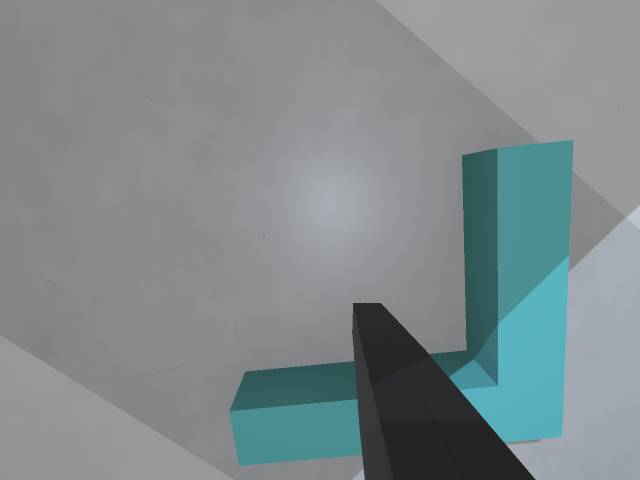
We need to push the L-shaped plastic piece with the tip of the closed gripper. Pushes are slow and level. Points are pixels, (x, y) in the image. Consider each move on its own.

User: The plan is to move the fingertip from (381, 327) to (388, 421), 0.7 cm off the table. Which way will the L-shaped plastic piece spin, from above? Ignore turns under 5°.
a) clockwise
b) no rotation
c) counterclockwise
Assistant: c

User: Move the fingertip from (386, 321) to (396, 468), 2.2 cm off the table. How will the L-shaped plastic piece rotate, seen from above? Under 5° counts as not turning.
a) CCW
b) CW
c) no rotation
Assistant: a

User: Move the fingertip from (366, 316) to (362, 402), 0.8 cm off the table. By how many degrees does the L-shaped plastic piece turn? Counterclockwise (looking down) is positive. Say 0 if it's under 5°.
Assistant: 14

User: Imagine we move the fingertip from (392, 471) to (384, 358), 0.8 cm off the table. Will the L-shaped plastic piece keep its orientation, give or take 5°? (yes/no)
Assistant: no
